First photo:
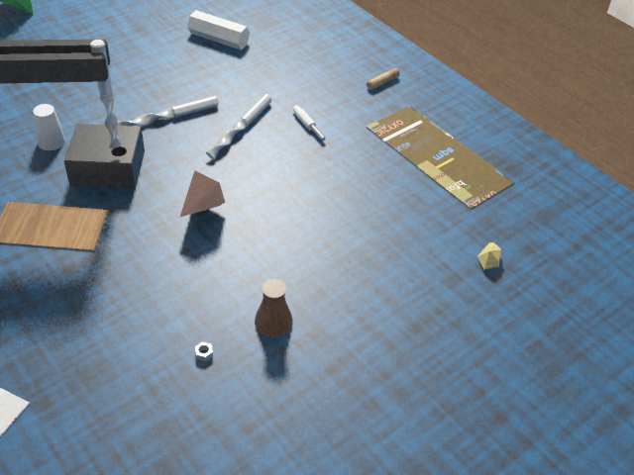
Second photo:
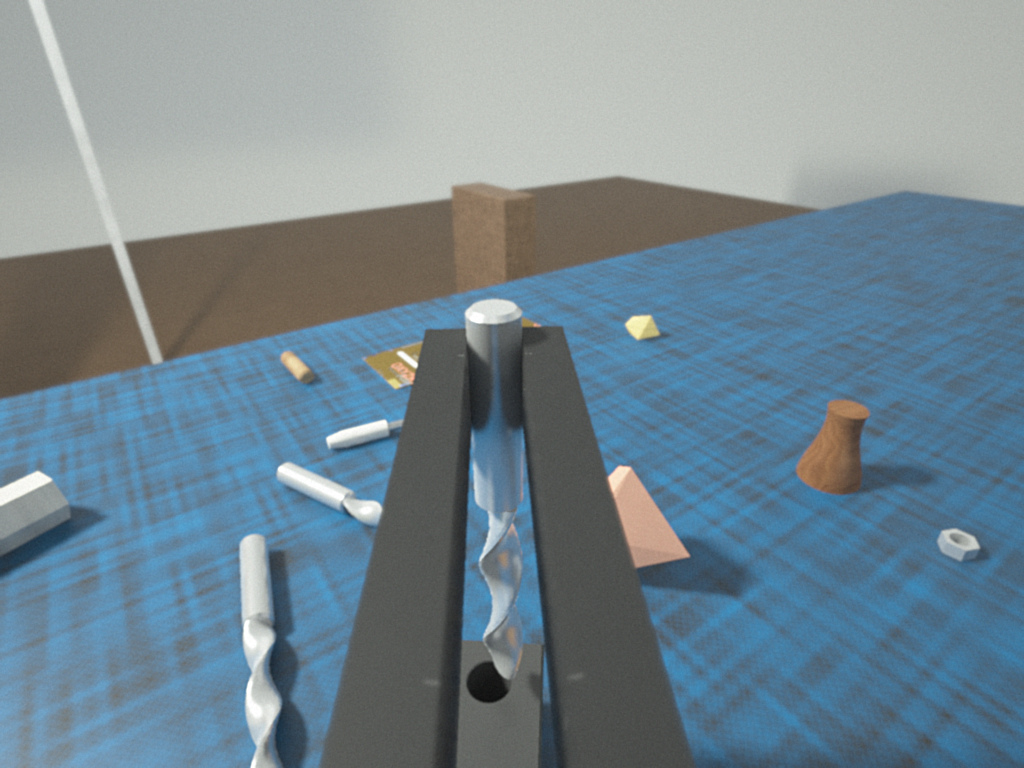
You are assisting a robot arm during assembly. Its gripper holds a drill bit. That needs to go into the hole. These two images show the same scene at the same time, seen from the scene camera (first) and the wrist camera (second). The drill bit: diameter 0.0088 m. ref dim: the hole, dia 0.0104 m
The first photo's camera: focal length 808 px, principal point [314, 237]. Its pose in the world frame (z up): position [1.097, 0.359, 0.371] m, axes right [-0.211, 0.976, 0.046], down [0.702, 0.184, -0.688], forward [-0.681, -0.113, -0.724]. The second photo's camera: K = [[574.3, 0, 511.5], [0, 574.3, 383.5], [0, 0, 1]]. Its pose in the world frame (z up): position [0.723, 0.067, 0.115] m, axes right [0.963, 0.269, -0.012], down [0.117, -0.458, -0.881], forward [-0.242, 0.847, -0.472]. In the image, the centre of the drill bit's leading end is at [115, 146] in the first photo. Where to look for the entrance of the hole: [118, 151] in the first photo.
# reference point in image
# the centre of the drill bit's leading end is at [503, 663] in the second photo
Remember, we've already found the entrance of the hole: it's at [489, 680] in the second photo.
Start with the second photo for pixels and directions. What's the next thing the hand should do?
Move the drill bit 3.4 mm to the left and 1.4 mm away from the viewer. Then push it straight in.
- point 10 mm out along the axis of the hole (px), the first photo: [117, 140]
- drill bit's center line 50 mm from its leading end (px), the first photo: [105, 87]
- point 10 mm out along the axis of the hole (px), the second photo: [488, 652]
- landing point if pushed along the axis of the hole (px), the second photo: [504, 685]
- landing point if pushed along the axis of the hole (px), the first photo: [116, 154]

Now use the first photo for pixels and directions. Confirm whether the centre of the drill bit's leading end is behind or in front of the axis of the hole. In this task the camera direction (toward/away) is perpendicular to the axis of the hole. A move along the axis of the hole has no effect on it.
in front

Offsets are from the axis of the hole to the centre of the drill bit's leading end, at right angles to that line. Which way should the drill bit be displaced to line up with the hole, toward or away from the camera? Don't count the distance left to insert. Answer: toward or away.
away
